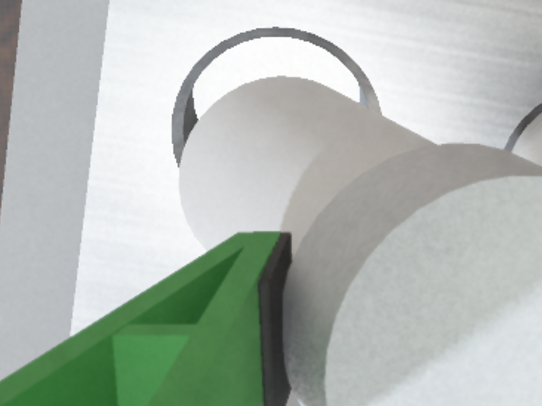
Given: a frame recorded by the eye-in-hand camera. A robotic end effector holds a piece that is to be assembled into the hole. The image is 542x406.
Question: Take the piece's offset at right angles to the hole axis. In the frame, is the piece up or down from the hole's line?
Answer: It's down from the line in the frame.
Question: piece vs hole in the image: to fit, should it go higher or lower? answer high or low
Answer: high
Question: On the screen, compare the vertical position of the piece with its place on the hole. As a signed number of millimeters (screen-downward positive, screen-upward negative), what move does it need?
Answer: -1 mm
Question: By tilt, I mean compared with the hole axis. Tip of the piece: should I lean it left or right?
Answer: Right.
